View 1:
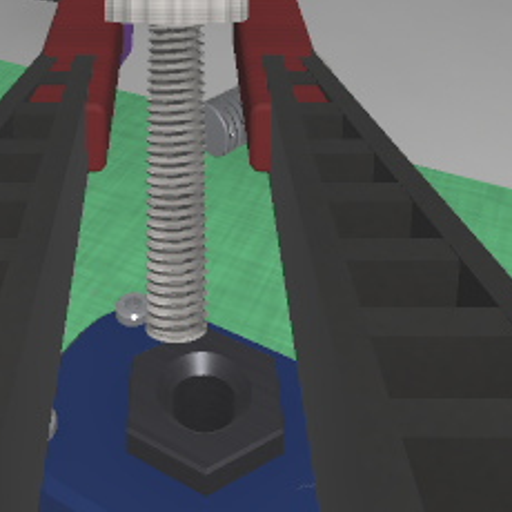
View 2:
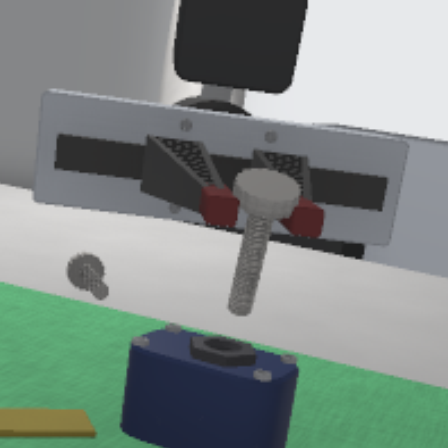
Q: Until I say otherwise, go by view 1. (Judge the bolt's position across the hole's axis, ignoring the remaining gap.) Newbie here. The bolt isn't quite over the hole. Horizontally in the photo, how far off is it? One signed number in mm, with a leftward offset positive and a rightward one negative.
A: +3.6 mm
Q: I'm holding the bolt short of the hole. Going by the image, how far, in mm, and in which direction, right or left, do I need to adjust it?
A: 3.6 mm, right
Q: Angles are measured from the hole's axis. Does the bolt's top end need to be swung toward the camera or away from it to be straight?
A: The top end needs to be swung toward the camera.
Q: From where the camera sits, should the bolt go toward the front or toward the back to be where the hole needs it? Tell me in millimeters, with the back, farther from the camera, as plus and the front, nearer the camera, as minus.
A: +2.5 mm
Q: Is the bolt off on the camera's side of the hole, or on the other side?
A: the camera's side
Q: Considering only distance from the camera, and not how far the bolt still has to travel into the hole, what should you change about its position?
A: Move it farther from the camera
